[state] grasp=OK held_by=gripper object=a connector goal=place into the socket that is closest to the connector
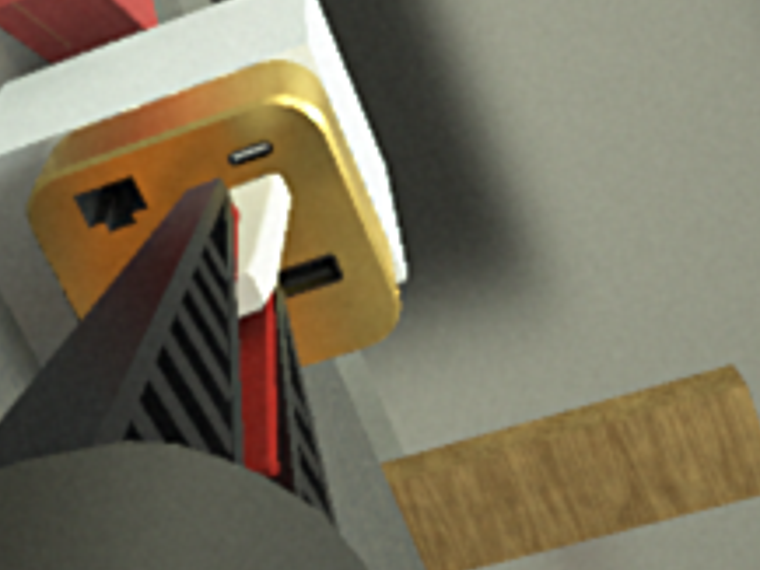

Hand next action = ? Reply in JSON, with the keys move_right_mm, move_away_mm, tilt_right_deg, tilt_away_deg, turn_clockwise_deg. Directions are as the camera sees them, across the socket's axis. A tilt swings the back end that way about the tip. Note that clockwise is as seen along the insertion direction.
{"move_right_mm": -0.5, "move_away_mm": -1.0, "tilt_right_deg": 4, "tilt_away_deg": 10, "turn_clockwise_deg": 2}
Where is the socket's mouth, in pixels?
[250, 153]
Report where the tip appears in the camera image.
[250, 187]
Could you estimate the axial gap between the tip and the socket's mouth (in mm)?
10.6 mm
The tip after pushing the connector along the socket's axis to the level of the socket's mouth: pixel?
[252, 159]
